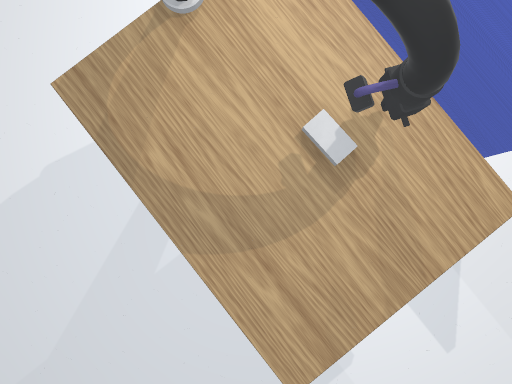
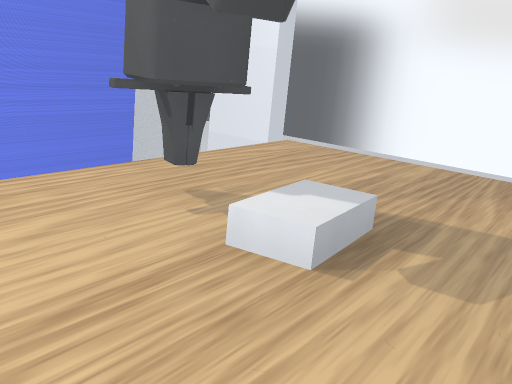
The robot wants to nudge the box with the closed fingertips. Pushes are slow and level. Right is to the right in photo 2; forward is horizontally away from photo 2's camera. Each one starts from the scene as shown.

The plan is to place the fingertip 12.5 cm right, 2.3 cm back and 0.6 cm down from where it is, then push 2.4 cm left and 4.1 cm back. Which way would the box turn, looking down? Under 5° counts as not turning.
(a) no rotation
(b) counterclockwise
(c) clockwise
a

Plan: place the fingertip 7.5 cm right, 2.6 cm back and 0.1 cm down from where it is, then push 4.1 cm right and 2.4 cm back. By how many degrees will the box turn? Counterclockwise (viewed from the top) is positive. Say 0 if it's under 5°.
-34

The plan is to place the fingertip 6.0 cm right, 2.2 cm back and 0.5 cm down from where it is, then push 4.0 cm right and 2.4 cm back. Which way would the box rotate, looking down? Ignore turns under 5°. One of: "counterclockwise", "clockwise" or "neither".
clockwise

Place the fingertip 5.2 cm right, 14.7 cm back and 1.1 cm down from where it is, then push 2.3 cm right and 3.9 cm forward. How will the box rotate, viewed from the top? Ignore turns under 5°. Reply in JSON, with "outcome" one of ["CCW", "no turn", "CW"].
{"outcome": "no turn"}

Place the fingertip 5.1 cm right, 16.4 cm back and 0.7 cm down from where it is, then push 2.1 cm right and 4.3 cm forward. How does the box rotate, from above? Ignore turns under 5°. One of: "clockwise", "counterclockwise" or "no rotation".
no rotation

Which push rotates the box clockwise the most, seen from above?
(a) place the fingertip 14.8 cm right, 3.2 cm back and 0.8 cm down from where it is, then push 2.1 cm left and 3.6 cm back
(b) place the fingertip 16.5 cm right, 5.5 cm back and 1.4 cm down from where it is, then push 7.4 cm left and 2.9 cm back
(a)
